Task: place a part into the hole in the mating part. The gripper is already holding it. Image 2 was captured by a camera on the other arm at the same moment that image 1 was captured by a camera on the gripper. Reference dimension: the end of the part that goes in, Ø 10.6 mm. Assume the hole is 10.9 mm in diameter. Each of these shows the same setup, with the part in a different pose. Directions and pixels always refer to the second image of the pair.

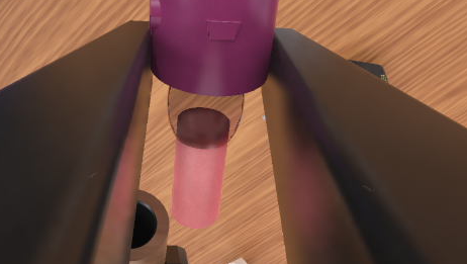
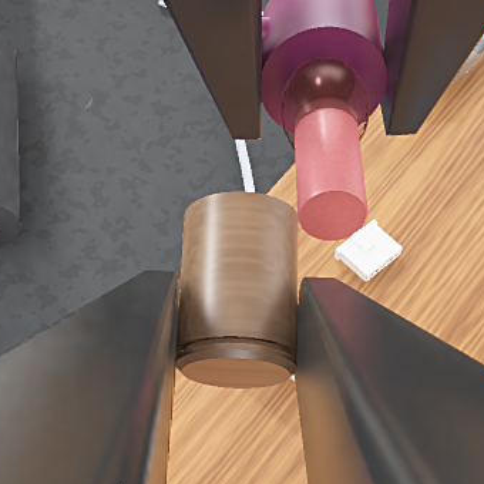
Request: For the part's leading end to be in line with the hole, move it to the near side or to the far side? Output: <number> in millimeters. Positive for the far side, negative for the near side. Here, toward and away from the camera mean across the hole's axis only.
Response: -3

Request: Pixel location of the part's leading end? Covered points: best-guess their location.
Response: (332, 216)

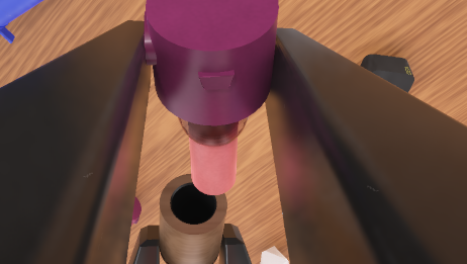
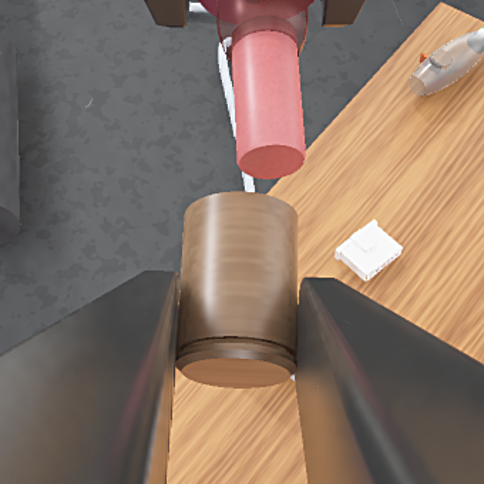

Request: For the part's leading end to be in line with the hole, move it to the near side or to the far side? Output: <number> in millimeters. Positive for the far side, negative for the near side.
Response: -1

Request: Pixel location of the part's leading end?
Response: (271, 162)
